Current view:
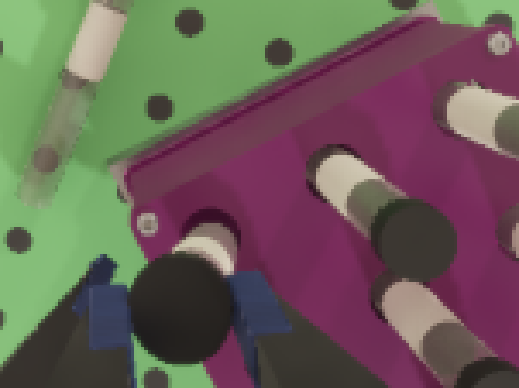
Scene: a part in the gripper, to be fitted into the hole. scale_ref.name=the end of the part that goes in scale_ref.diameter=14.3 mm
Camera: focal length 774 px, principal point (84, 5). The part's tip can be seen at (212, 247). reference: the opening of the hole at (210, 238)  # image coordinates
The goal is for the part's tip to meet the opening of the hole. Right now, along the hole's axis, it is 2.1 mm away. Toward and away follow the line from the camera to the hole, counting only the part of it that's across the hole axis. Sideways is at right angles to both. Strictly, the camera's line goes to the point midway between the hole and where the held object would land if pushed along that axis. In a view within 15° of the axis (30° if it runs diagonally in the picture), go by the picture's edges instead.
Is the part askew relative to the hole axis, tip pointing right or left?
right
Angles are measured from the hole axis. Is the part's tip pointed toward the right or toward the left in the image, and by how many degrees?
Toward the right, 4.7°
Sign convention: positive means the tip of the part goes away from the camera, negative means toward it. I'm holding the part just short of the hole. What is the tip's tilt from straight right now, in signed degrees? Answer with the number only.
17.4
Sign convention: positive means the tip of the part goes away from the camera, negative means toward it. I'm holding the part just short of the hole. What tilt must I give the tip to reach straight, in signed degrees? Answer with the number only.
-17.4
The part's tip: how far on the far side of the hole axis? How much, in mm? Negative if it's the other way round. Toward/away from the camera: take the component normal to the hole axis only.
2
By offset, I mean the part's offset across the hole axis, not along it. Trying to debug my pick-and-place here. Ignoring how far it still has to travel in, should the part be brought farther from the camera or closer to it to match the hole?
Closer
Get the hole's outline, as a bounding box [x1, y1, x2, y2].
[180, 208, 240, 267]
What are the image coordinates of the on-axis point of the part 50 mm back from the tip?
(201, 267)
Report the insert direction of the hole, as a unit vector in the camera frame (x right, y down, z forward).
[0.02, -0.04, 1.00]
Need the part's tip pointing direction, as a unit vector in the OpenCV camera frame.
[0.21, 0.20, 0.96]
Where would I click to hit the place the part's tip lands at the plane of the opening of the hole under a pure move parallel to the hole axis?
(211, 244)
